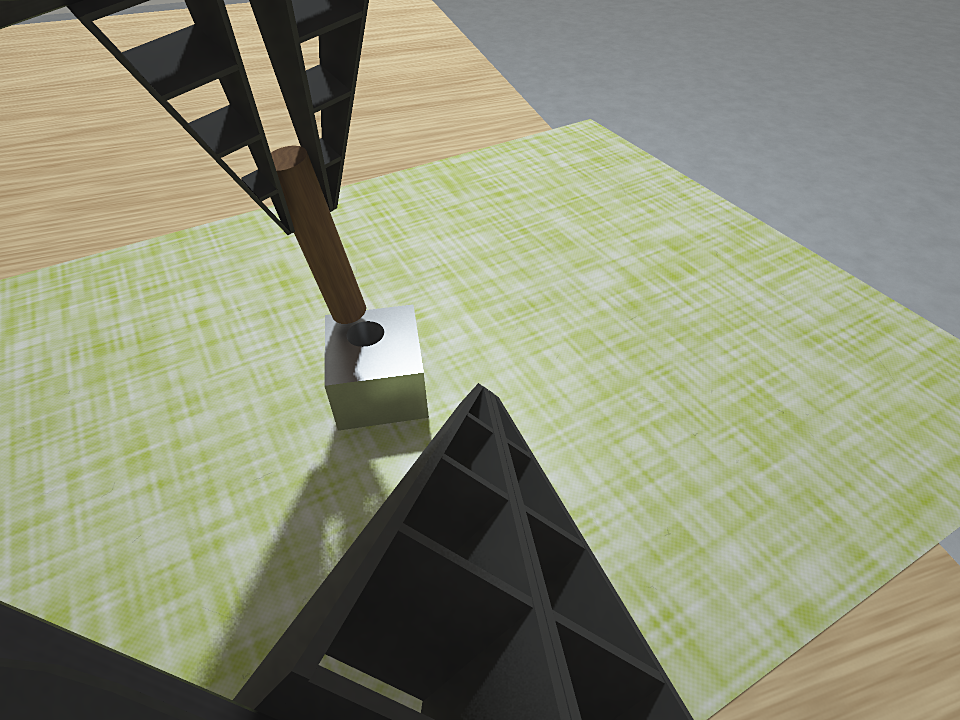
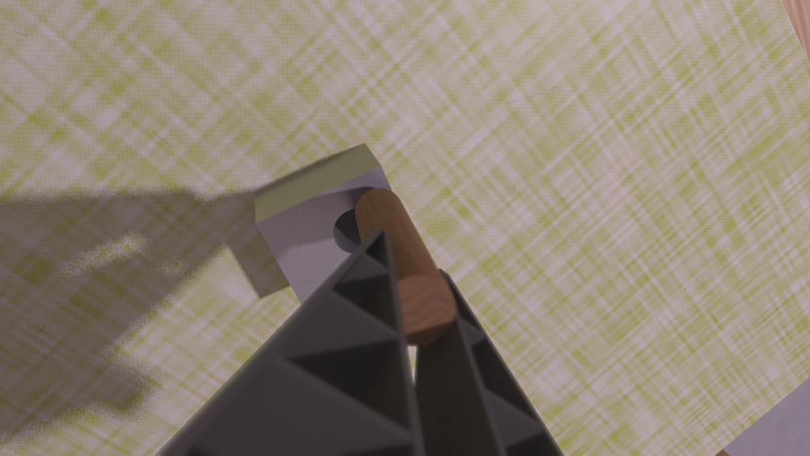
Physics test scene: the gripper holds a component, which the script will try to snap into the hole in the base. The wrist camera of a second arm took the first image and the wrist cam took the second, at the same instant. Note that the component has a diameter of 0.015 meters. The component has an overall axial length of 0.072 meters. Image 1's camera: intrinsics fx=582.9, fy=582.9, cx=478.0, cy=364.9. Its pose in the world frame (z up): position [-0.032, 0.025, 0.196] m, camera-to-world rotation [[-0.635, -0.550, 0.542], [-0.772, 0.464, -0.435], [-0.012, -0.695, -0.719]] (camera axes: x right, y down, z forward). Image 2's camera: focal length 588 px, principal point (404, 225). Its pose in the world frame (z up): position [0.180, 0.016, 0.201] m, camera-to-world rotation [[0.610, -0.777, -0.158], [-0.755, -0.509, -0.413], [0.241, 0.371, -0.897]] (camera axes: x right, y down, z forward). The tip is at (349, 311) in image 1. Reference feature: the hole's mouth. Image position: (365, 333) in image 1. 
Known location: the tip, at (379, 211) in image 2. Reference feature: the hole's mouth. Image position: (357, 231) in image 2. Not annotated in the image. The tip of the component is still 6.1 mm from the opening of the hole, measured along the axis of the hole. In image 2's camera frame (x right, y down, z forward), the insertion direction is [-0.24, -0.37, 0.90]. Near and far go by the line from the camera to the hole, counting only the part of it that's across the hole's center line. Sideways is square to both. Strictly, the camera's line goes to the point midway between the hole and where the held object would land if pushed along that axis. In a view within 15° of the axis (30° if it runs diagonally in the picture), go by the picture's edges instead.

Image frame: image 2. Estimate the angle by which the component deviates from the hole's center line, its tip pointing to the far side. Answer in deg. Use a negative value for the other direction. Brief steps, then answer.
Tip at (379, 211)
50 mm back along its center line: (401, 270)
If it were straight, that would be at (422, 286)
The difference has a component of 23.4 px to the near side
At about 3.73 px/mm, that's 23.4 / 3.73 = 6.3 mm
Its back end leans asin(6.3 / 50) = 7° that way, so its tip points to the far side
Answer: +7
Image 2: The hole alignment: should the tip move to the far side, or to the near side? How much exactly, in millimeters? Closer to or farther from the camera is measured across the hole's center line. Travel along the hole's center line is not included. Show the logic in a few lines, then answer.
Image 2: tip at (379, 211), hole at (357, 231)
Image 1: tip at (349, 311), hole at (365, 333)
Let g be the gap along the axis, d the offset away from image 2's camera, and s the offset to the right in image 2
s ≈ 8.9 mm
In image 2 it looks -2.8 mm out along the axis: 0.42 g + 0.91 d - 0.05 s = -2.8
In image 1 it looks 10.7 mm out along the axis: 0.75 g - 0.04 d + 0.66 s = 10.7
Solving: g = 6.1 mm, d = -5.4 mm
Answer: far side, 5.4 mm
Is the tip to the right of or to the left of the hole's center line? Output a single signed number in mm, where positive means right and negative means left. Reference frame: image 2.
+8.9
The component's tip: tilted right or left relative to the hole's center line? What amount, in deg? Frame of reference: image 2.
right, 3 degrees
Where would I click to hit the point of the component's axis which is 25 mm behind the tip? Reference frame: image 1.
(330, 266)
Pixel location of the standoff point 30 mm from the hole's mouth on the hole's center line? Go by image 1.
(353, 276)
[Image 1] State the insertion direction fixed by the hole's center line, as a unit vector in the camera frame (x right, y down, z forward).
[0.01, 0.69, 0.72]
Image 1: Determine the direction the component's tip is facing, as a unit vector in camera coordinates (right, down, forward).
[0.12, 0.63, 0.77]
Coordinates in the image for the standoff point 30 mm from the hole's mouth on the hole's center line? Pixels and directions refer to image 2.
(376, 272)
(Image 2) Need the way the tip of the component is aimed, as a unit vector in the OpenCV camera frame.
[-0.14, -0.29, 0.95]
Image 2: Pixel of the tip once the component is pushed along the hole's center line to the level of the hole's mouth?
(375, 205)
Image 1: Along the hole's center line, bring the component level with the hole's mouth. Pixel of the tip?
(351, 321)
